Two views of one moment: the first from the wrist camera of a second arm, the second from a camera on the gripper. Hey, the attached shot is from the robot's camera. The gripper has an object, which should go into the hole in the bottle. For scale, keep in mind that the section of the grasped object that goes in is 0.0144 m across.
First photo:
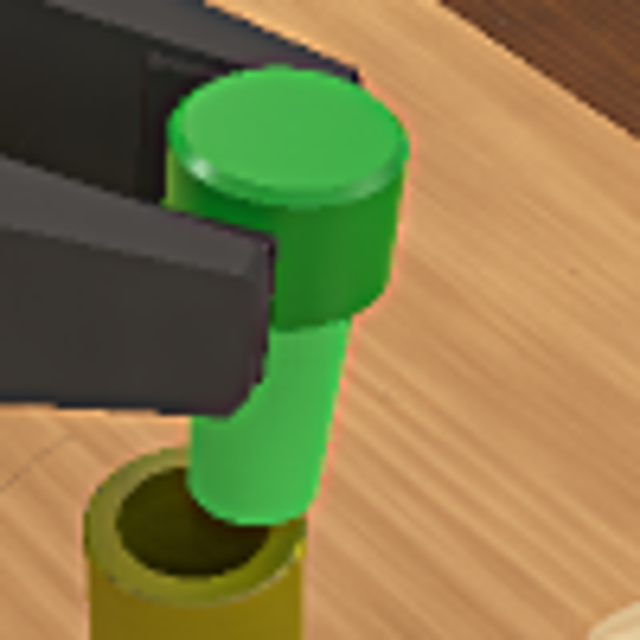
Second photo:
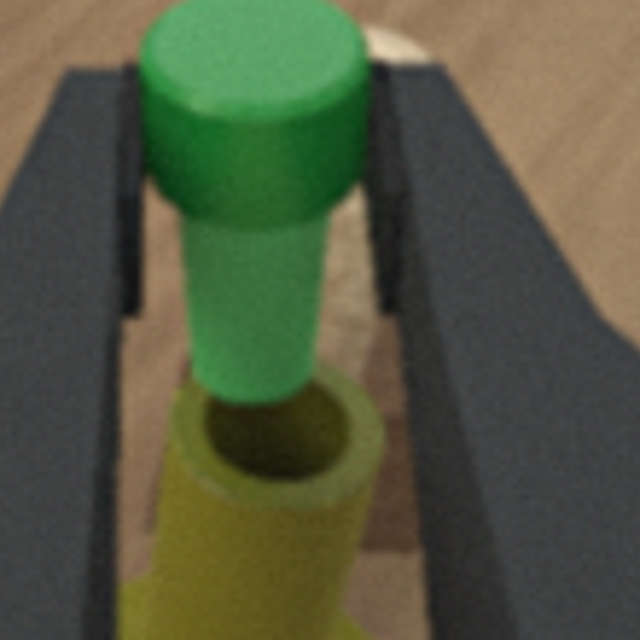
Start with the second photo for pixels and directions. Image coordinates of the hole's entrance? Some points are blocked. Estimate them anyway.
[277, 425]
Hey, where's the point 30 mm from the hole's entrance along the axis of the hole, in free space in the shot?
[318, 207]
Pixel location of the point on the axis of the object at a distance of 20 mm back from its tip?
[254, 206]
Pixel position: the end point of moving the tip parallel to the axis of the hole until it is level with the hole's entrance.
[248, 386]
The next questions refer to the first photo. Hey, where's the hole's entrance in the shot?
[194, 521]
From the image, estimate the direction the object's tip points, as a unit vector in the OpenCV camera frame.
[-0.05, 0.68, 0.73]
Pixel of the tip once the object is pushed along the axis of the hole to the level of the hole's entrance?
[253, 512]
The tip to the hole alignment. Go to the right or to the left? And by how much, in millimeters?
5.7 mm left
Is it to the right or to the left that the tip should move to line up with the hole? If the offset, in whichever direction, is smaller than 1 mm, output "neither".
Left
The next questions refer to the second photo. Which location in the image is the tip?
[253, 358]
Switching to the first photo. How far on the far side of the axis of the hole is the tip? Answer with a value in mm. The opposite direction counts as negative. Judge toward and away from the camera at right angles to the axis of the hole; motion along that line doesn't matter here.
1.0
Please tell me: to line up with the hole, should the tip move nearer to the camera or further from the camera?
Nearer
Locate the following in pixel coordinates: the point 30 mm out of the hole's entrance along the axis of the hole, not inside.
[188, 281]
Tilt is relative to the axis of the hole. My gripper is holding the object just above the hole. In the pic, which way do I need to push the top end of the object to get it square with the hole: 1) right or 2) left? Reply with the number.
2
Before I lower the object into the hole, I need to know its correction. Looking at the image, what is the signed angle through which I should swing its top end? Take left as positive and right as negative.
5°
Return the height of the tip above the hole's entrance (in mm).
4.2
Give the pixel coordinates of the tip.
[253, 481]
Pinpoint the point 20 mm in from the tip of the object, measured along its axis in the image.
[271, 310]
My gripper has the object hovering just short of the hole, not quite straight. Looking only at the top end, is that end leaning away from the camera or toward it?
Away from the camera.
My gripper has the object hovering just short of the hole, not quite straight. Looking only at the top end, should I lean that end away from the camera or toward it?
Toward the camera.
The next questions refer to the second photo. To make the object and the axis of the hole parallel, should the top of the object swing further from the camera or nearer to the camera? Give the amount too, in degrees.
2° nearer
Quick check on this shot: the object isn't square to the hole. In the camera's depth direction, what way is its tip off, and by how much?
Toward the camera, 2°
